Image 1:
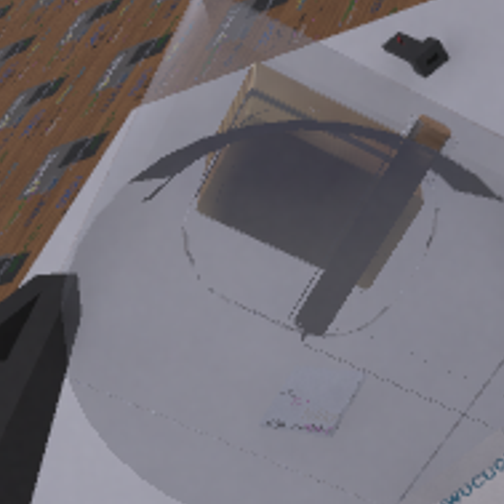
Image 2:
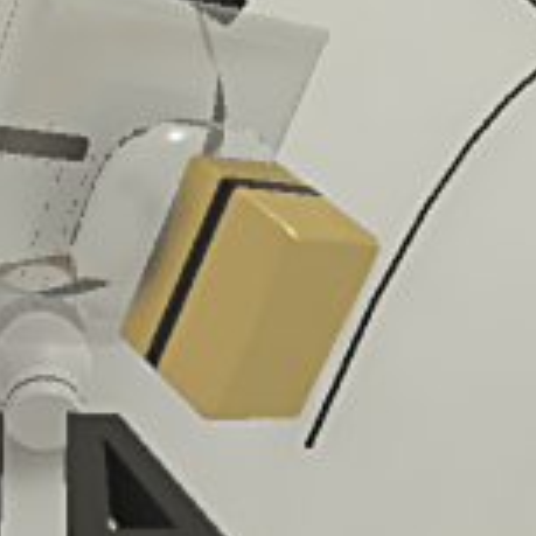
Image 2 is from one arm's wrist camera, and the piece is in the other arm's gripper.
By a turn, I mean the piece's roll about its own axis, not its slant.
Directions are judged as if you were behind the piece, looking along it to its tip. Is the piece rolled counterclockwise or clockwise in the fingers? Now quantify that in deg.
27.2 deg clockwise
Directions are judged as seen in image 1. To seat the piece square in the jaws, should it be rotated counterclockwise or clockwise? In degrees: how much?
27.2 deg counterclockwise
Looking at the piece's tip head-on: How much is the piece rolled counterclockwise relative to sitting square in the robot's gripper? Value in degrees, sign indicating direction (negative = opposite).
27.2
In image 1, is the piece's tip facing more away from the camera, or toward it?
Away
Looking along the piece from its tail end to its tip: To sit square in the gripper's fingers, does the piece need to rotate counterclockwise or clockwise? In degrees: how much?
27.2 deg counterclockwise
